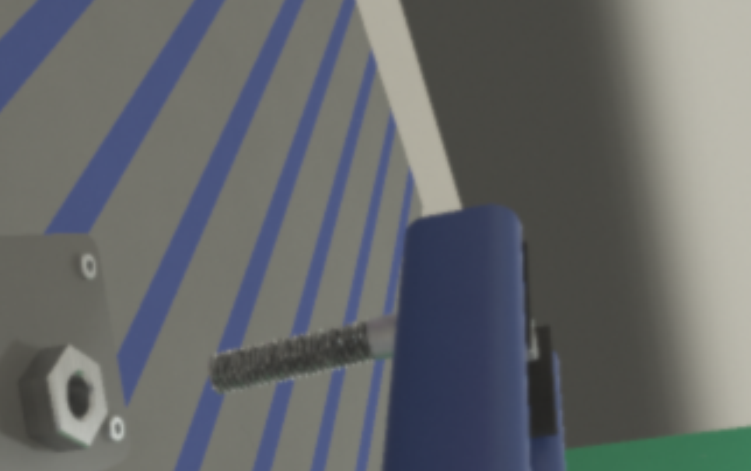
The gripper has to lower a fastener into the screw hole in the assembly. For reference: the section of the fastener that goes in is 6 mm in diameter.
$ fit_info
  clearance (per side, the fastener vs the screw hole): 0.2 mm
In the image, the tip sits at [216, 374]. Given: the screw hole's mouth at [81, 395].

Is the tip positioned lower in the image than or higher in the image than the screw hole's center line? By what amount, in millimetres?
Higher, 0.1 mm
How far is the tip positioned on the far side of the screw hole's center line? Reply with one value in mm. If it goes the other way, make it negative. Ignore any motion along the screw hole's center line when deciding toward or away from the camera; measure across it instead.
0.1
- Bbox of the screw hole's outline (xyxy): [68, 373, 93, 418]
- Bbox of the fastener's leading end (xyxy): [207, 354, 224, 395]
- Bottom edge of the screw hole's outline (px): [83, 418]
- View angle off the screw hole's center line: 58 degrees
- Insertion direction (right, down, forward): [-0.97, 0.17, 0.19]
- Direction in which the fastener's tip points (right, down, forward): [-0.96, 0.22, 0.14]
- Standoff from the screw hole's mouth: 20.7 mm
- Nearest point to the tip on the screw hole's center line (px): [215, 375]
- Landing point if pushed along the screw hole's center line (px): [81, 395]
